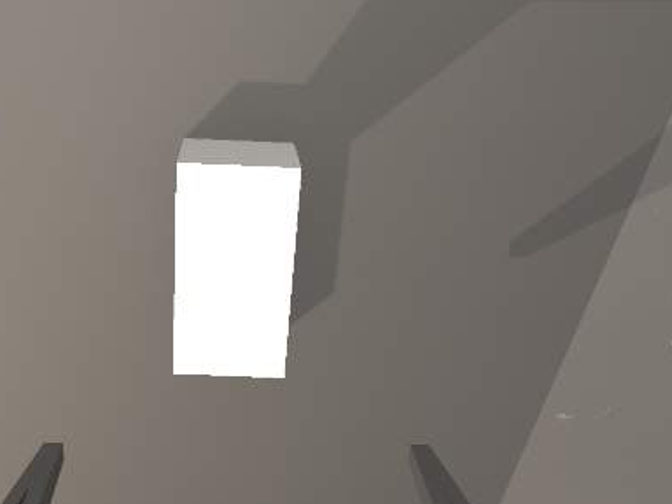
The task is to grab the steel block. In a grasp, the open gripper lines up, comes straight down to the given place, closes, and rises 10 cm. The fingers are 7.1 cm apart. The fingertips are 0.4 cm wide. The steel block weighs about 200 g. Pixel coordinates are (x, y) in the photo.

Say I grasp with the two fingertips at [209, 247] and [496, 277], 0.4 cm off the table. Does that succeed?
No
